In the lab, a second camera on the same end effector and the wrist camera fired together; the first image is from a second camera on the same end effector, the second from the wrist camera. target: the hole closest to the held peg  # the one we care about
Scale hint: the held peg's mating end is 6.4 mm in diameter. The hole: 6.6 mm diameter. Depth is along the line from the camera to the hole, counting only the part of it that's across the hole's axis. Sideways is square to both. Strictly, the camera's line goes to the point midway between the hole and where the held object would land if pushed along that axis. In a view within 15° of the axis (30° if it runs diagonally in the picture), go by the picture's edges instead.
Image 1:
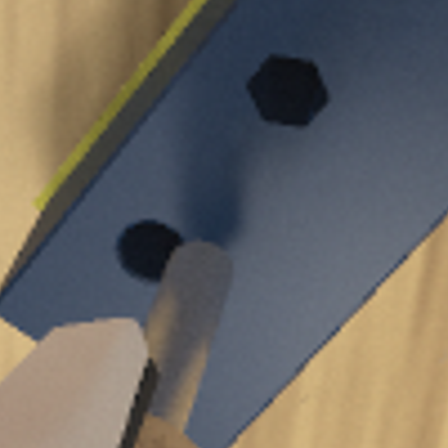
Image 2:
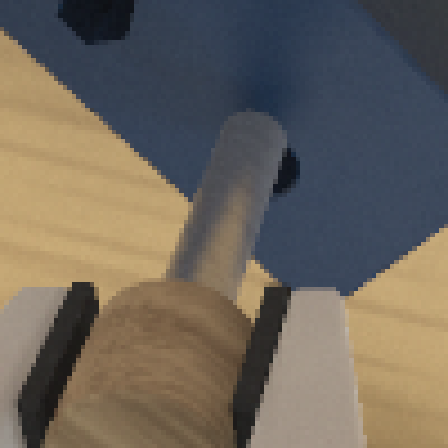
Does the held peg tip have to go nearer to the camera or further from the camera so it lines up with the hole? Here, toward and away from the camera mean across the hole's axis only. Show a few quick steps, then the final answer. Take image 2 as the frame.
Image 2: tip at (254, 135), hole at (263, 168)
Image 1: tip at (203, 265), hole at (152, 252)
Let g be the gap along the axis, d the offset away from image 2's camera, and s the offset to the right in image 2
s ≈ -1.9 mm
In image 2 it looks -2.7 mm out along the axis: 0.54 g + 0.84 d + 0.01 s = -2.7
In image 1 it looks 4.9 mm across the axis (right is positive): -0.97 d + 0.24 s = 4.9
Solving: g = 3.6 mm, d = -5.5 mm
So: Further

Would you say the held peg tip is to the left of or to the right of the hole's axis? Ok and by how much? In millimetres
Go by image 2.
Left, 1.9 mm
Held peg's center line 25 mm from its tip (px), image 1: (149, 414)
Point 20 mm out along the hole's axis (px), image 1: (106, 364)
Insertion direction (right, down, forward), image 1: [0.05, -0.50, 0.86]
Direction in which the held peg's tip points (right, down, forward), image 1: [0.06, -0.50, 0.86]
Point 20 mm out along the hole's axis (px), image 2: (225, 282)
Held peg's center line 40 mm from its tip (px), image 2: (161, 398)
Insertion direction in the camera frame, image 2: [0.06, -0.50, 0.87]
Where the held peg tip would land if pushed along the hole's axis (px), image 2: (261, 117)
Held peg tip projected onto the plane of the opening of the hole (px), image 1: (209, 246)
